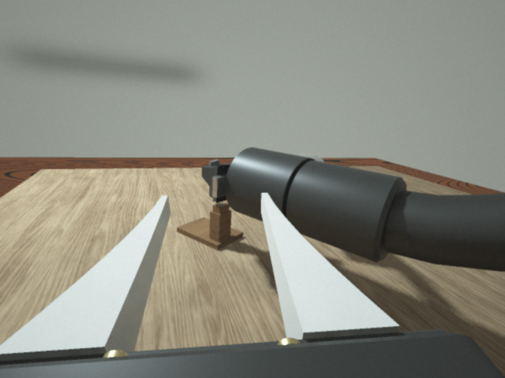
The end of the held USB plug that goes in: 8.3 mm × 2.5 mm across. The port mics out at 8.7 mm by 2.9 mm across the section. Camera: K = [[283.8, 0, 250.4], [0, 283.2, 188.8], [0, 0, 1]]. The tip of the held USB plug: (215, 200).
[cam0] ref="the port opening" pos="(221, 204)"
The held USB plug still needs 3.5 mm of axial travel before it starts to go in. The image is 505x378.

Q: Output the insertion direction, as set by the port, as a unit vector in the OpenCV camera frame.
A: [-0.07, 0.96, 0.29]

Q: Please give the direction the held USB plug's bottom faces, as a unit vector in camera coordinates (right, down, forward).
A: [-0.03, 0.92, 0.39]

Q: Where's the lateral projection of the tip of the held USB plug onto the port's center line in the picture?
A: (221, 201)

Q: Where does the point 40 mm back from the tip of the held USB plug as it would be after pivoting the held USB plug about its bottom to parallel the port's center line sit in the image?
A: (216, 166)

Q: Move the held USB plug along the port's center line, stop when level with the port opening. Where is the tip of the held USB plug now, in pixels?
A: (215, 203)

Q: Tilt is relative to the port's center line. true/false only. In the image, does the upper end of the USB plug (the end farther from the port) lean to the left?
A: true

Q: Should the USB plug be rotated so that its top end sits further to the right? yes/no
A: yes

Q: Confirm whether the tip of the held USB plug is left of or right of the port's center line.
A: left

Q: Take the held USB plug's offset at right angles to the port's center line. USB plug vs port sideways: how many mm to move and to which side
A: 7.0 mm, right

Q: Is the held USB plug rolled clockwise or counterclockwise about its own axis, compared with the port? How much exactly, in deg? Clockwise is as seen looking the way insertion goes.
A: Can't tell exactly from this view: probably between 20° clockwise and 44° counterclockwise. A closer look or another angle would help.

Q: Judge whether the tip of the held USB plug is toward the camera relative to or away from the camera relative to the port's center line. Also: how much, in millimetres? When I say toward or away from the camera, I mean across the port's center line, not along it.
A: Can't tell exactly from this view: somewhere between 7.0 mm toward and 7.0 mm away. I'd look again from closer, or from another side.

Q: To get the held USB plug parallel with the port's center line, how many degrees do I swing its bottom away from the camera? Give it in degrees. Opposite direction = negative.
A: -6
